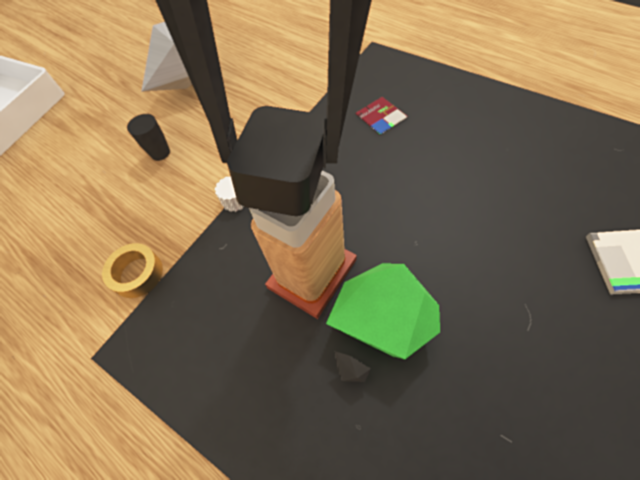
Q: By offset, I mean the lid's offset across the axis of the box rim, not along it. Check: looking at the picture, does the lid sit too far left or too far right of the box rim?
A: Too far left

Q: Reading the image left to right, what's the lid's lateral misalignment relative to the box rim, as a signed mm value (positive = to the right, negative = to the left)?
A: -2.1 mm

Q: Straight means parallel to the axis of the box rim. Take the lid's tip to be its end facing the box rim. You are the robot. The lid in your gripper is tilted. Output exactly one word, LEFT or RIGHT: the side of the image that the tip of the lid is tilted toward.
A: LEFT

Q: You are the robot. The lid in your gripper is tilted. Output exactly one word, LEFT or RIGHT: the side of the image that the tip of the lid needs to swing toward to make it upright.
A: RIGHT

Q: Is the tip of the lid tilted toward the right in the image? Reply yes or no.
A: no

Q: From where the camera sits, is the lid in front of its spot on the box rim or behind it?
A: in front

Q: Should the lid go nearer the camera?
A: No

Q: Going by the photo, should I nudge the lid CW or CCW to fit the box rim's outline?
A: Nudge it 21° CW.

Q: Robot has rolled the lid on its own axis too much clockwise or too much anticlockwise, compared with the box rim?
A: anticlockwise

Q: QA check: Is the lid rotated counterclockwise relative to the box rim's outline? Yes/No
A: Yes

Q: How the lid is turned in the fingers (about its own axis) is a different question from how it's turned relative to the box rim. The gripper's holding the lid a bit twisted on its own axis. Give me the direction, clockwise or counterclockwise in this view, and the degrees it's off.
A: Clockwise, 13°

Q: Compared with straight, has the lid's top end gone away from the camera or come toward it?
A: Away

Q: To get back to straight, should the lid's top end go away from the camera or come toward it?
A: Toward
